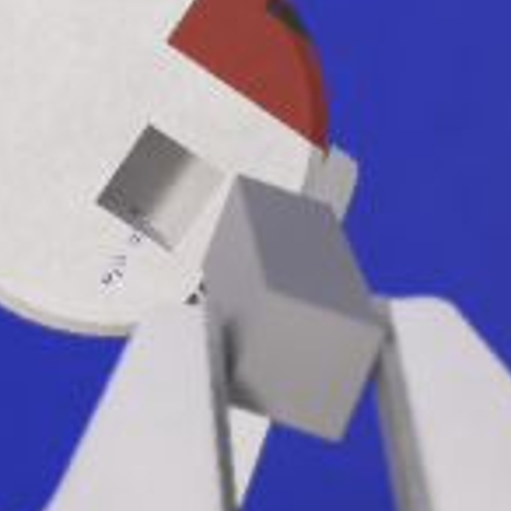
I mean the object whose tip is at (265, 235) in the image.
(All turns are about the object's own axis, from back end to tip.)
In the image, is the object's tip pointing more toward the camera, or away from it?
away
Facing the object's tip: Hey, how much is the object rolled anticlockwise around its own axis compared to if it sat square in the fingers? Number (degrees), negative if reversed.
21
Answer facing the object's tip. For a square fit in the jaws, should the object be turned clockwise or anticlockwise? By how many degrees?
clockwise, 21°
